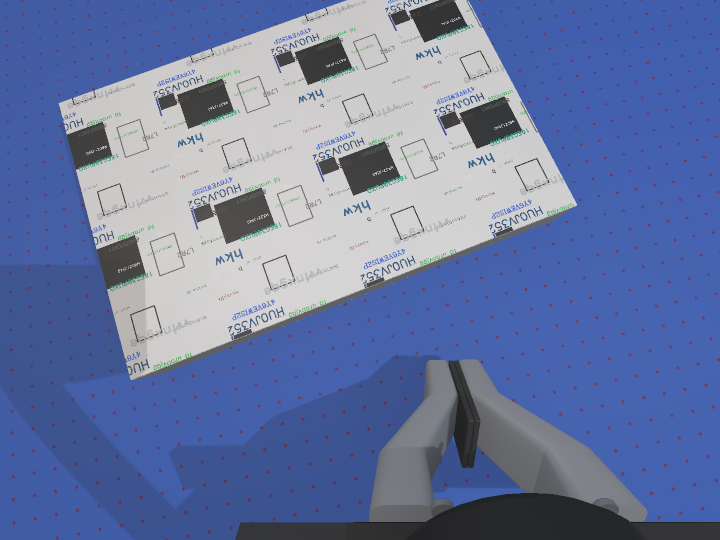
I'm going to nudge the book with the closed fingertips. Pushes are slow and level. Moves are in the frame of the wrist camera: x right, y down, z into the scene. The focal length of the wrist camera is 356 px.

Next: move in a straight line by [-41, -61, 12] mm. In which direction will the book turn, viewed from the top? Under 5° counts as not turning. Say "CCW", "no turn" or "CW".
no turn

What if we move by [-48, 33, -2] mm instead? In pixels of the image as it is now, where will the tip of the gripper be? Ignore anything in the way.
[328, 467]
